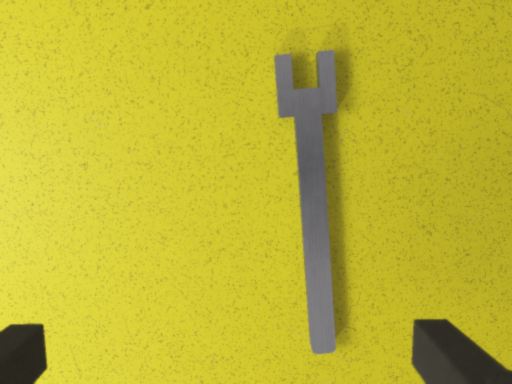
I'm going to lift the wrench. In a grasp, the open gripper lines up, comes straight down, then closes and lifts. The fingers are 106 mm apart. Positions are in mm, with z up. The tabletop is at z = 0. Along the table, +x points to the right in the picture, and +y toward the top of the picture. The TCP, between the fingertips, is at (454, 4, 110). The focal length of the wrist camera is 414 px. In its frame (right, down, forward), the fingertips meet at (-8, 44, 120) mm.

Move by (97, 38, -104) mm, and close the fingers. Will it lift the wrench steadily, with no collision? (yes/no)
no

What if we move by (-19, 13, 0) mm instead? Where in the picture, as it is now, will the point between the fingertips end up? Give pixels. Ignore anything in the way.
(160, 301)
